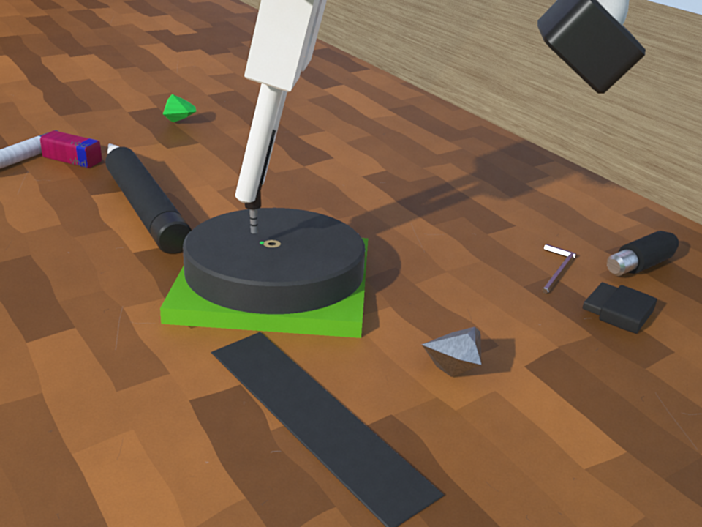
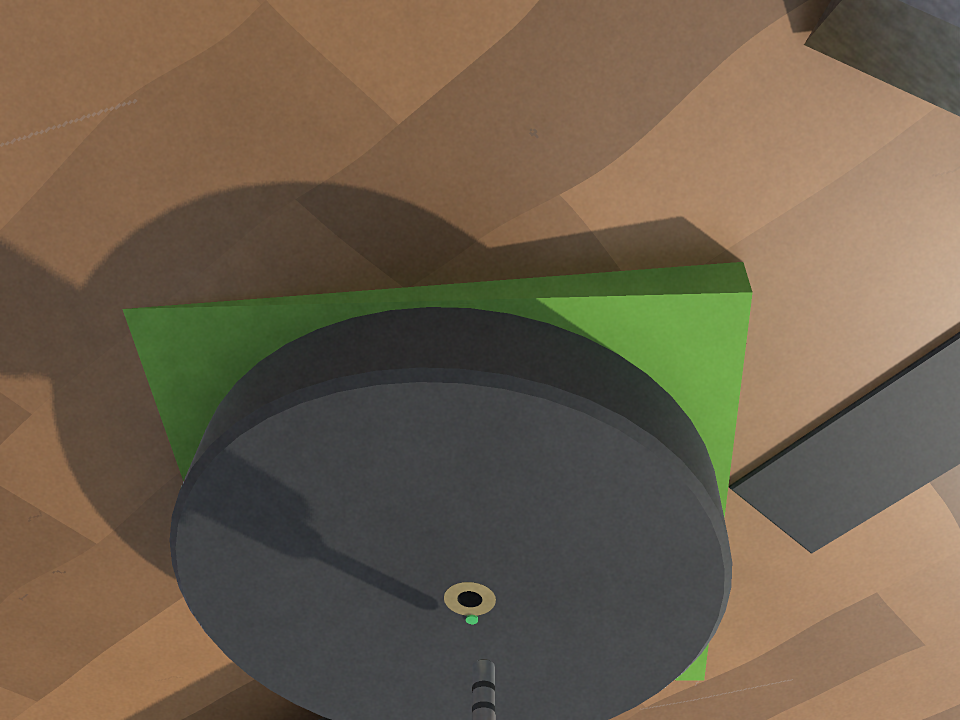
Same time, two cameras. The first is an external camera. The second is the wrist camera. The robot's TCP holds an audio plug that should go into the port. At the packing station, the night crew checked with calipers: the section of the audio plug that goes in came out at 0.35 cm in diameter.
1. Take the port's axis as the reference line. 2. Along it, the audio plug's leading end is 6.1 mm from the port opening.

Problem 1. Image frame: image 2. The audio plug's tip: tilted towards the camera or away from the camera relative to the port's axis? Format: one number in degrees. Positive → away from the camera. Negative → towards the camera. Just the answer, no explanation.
-2
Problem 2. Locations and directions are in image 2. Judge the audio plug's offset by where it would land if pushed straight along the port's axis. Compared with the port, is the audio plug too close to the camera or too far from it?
Too far
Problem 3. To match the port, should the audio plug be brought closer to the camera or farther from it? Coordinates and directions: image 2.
Closer
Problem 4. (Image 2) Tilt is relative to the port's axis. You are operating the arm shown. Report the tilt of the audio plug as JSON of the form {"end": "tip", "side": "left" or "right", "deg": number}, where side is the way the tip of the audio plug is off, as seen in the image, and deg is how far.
{"end": "tip", "side": "left", "deg": 3}
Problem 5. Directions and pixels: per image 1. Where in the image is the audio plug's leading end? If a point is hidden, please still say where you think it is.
(254, 232)
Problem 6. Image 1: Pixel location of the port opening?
(271, 243)
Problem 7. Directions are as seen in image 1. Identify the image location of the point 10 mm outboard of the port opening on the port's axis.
(272, 224)
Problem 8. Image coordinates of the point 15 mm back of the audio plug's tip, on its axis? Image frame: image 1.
(253, 204)
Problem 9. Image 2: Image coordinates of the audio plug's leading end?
(483, 663)
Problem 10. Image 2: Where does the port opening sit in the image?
(469, 599)
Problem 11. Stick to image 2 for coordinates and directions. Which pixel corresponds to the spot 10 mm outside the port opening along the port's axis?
(465, 652)
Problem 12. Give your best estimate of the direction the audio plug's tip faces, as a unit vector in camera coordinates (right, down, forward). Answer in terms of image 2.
[0.00, -0.63, 0.78]
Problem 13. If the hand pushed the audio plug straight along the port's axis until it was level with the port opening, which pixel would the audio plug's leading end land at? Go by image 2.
(485, 631)
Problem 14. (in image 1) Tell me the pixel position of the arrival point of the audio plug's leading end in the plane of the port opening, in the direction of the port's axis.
(254, 244)
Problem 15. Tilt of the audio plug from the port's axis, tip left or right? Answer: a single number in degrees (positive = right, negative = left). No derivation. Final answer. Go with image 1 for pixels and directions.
2
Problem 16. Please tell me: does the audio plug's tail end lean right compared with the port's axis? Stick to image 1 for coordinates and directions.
No
